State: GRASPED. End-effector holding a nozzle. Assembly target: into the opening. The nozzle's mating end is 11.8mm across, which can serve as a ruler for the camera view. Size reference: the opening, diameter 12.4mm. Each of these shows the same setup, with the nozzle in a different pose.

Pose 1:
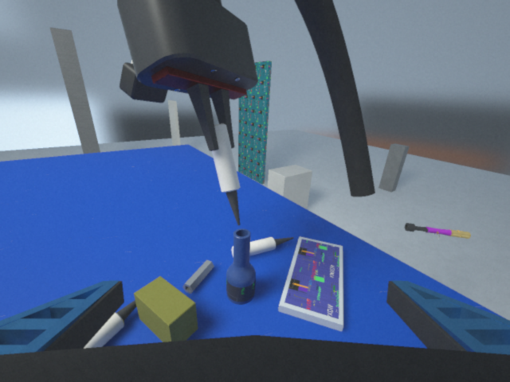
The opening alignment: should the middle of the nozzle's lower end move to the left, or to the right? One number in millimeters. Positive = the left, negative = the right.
-3.1
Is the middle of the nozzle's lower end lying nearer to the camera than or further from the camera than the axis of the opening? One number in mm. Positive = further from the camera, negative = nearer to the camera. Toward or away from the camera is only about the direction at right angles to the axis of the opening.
-0.5
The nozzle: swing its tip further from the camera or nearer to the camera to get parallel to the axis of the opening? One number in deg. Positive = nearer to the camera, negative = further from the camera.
-17
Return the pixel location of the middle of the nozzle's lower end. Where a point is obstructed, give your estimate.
(239, 225)
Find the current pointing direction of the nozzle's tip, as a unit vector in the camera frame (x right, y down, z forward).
[0.21, 0.97, 0.13]

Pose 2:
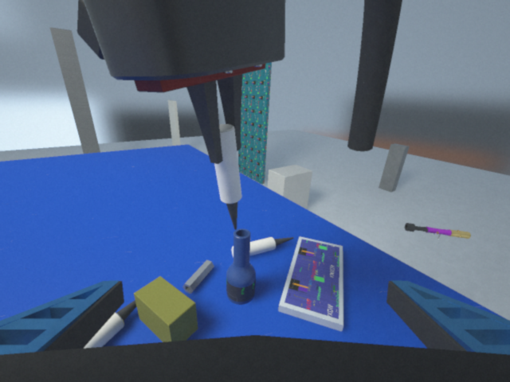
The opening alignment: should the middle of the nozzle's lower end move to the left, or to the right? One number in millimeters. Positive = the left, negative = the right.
-6.4
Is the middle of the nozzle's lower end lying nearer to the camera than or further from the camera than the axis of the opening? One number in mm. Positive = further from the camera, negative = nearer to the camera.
-9.4
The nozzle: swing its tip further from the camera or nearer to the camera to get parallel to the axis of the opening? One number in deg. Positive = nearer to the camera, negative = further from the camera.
9
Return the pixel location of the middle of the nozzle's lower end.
(235, 229)
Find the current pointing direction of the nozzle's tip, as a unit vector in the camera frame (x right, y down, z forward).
[0.06, 0.84, 0.54]

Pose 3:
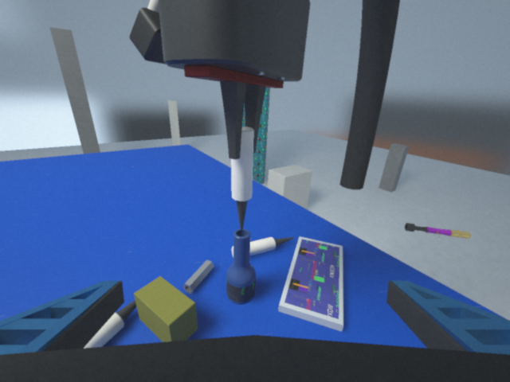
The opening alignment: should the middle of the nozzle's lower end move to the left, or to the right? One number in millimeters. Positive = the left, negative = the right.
-0.5
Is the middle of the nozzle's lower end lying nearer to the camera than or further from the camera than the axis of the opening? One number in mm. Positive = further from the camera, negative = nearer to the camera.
-3.1
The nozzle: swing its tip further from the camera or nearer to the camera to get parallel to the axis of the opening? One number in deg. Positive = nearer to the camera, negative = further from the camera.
2
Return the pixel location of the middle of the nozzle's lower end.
(241, 229)
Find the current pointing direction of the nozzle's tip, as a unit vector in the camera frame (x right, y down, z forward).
[-0.03, 0.90, 0.44]

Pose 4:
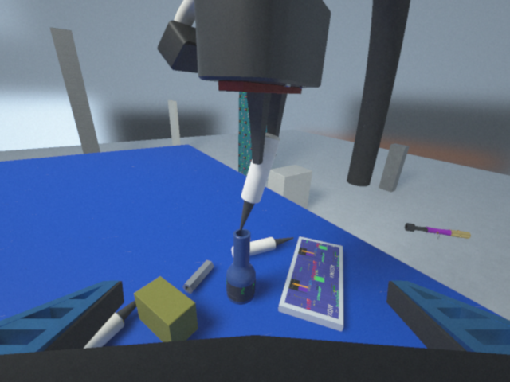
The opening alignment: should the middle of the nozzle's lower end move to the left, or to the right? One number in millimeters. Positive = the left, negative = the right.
-1.5
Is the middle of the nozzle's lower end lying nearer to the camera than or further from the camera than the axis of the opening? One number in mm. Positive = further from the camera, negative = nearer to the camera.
0.8
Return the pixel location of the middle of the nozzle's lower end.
(240, 229)
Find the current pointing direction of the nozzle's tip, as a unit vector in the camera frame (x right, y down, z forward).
[-0.28, 0.88, 0.39]

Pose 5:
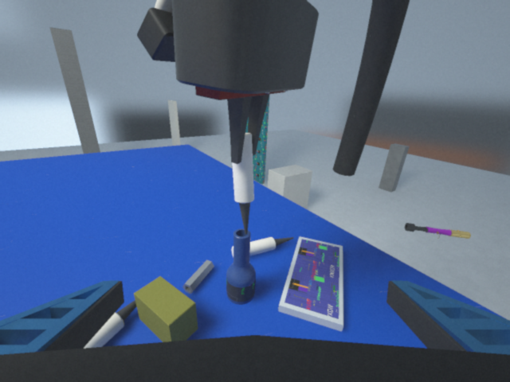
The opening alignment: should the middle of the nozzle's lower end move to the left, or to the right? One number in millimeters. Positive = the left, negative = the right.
4.3
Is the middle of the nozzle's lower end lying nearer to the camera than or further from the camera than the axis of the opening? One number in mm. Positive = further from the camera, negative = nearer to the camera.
-2.5
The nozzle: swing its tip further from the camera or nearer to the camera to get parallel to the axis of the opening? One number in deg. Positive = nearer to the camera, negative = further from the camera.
-7
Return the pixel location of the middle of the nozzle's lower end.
(246, 233)
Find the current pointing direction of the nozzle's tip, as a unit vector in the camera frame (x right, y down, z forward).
[0.04, 0.95, 0.30]

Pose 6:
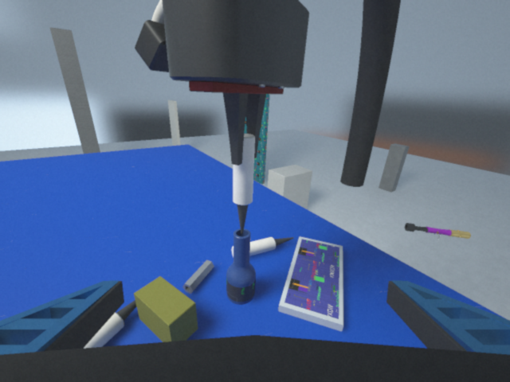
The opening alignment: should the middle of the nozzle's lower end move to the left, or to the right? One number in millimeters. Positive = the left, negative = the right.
0.0
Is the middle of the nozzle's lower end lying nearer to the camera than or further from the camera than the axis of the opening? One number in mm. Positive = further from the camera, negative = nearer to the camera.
0.0
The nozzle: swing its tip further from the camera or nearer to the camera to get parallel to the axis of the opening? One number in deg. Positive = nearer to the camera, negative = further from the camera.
0
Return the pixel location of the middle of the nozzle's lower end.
(242, 233)
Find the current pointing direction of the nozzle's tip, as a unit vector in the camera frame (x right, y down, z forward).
[-0.04, 0.91, 0.41]

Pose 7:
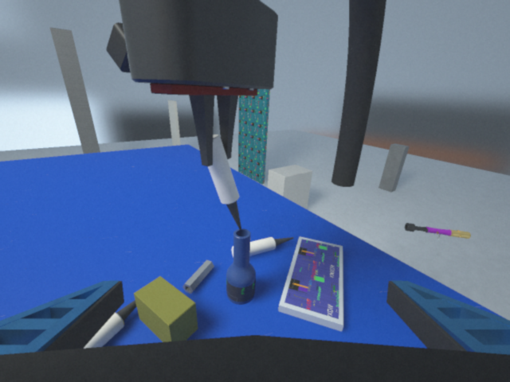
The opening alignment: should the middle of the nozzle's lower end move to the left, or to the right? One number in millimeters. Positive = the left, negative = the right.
-1.6
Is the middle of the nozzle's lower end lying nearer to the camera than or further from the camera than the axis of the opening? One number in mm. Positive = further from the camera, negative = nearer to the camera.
5.7
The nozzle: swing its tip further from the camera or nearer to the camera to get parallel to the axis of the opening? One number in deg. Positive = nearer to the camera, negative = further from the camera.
2
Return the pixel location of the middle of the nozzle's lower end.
(240, 229)
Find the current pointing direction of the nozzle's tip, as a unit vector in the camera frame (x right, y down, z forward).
[0.25, 0.87, 0.43]

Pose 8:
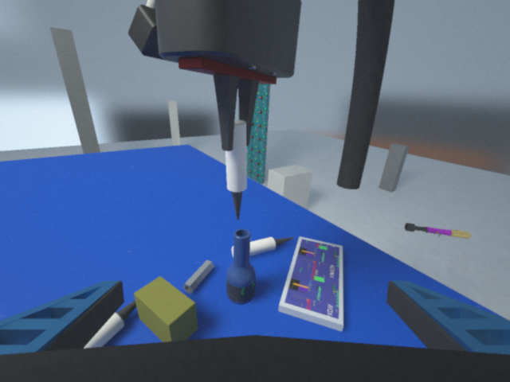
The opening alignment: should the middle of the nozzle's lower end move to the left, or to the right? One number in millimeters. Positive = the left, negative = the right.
-4.5
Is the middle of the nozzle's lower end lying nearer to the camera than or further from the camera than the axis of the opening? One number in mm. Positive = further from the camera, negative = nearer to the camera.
9.3
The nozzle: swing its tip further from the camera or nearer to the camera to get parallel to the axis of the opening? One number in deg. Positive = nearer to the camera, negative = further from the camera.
4
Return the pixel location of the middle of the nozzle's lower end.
(237, 219)
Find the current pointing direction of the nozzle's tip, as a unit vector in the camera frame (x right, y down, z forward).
[-0.01, 0.88, 0.47]
